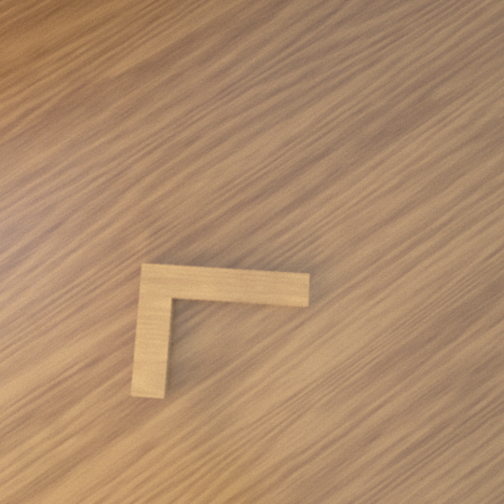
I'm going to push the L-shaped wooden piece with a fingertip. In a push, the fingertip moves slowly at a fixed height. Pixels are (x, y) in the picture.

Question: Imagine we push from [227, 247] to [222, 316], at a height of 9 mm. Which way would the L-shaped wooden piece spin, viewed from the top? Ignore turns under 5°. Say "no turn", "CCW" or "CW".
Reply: CW
